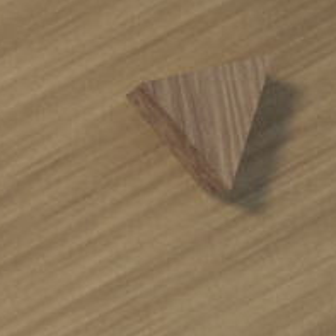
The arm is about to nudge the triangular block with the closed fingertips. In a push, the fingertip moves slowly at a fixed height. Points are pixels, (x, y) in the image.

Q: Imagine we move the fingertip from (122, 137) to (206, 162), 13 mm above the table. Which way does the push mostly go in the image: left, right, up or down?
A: right

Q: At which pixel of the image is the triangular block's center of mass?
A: (204, 114)

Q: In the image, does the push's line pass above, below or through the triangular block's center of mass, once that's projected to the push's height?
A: Below it

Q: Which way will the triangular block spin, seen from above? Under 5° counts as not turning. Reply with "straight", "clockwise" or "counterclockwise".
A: counterclockwise
